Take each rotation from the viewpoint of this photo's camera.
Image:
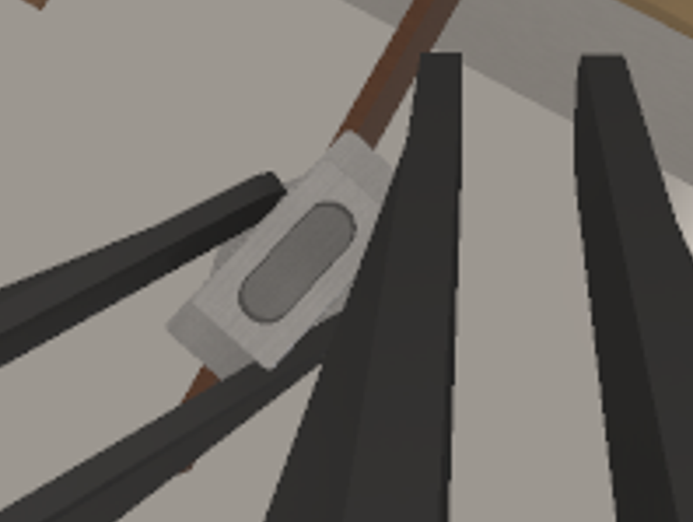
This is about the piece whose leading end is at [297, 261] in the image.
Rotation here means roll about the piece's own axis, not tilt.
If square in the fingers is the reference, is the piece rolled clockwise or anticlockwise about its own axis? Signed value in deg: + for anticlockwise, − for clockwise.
15.6

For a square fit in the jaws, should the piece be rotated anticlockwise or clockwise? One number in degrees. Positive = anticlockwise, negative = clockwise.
-15.6
